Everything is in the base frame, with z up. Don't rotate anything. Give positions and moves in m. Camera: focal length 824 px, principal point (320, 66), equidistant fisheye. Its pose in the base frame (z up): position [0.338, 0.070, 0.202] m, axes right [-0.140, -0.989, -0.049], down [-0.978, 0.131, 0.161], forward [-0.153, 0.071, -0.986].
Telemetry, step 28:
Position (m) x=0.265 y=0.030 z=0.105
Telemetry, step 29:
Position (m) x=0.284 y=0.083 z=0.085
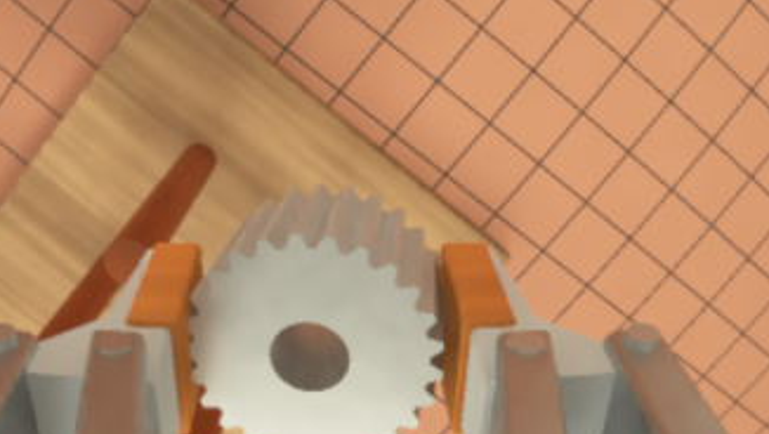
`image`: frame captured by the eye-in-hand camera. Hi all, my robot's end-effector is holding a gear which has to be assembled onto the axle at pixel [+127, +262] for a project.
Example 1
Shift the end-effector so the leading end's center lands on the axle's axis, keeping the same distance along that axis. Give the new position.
x=0.289 y=0.118 z=0.085

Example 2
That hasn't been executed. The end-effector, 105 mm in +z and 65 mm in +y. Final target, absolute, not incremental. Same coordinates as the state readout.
x=0.284 y=0.148 z=0.190

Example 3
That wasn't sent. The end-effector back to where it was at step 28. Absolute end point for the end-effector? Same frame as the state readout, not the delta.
x=0.265 y=0.030 z=0.105
